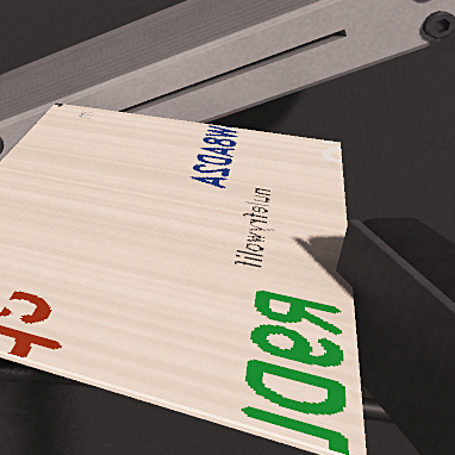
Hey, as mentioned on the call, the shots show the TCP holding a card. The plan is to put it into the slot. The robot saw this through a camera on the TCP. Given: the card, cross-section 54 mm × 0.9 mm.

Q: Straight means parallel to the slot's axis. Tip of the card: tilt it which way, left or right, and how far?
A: 17° to the left

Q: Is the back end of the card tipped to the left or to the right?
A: left

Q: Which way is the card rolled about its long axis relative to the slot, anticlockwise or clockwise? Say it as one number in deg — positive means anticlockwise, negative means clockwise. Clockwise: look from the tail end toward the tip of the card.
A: -25

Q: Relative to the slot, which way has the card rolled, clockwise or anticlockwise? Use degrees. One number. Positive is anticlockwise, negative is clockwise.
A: -25

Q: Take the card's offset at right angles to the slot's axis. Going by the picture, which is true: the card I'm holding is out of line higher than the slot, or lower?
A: lower

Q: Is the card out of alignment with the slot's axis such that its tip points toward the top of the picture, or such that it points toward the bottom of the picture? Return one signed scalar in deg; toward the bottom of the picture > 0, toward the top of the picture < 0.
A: -2

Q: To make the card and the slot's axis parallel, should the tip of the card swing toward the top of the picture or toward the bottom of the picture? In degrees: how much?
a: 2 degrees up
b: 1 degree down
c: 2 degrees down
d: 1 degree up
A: c

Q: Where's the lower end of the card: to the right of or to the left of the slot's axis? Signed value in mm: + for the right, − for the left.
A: -4.1

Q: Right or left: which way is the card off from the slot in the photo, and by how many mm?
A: Left, 4.1 mm

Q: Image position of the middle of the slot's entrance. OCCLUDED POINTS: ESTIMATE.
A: (204, 83)

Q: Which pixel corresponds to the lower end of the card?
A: (186, 122)

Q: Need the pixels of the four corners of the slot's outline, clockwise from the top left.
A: (80, 124), (340, 30), (342, 37), (82, 131)

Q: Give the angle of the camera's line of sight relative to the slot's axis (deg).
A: 20

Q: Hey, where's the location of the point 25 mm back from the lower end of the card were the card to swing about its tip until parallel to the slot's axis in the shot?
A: (213, 170)

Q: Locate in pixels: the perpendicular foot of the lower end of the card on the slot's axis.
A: (212, 95)

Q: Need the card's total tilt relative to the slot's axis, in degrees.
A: 17
